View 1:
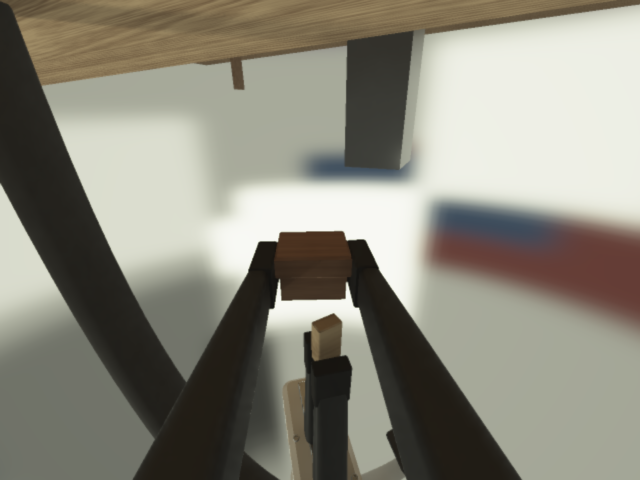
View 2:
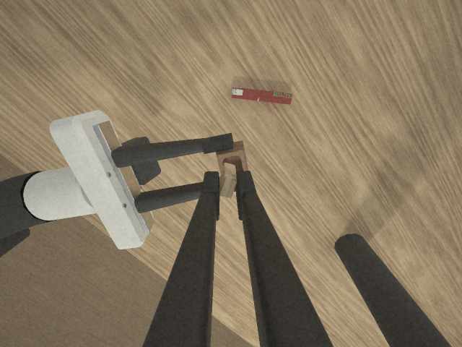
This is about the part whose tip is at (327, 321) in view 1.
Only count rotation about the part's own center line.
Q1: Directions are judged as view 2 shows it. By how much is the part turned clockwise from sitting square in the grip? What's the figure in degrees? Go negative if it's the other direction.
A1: 17.3
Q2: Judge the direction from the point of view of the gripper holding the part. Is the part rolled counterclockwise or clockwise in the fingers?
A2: Clockwise
